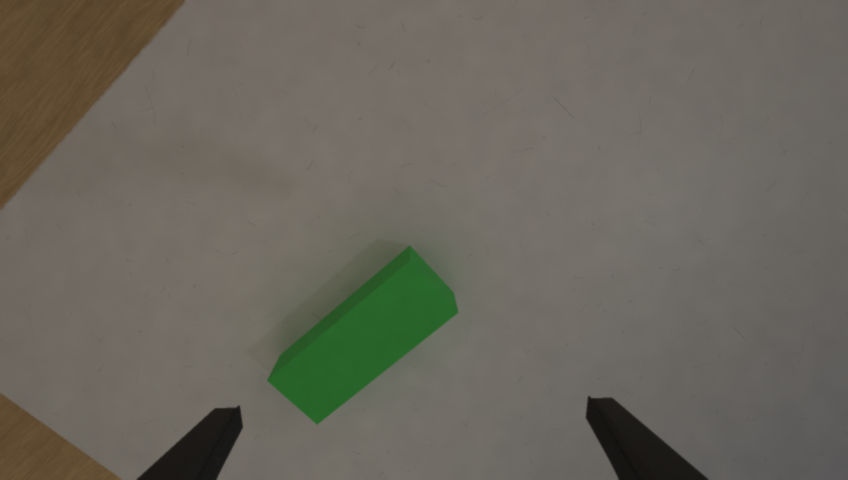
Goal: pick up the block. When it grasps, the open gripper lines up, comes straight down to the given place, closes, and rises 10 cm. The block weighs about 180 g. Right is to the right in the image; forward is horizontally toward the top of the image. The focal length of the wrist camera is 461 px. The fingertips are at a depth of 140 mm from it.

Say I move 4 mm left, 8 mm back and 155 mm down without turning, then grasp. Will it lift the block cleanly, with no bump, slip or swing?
No.

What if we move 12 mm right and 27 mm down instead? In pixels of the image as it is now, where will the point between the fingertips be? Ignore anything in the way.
[447, 363]

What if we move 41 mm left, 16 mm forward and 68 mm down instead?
[319, 280]

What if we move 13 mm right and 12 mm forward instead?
[458, 376]
